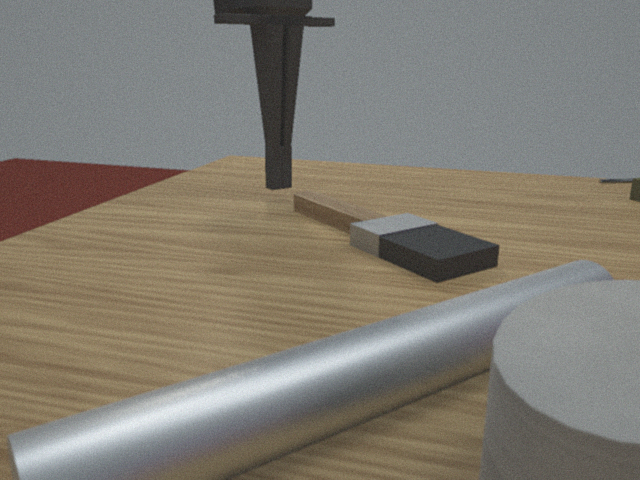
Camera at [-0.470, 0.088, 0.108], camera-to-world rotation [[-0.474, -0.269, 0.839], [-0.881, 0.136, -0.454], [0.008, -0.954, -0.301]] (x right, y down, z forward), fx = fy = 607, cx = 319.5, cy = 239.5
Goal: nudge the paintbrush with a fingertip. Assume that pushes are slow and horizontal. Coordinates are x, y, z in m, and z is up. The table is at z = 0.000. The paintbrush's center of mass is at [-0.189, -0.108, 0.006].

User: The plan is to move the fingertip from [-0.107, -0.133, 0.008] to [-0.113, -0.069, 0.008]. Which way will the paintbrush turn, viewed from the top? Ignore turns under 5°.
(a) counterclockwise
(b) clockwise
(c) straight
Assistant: a
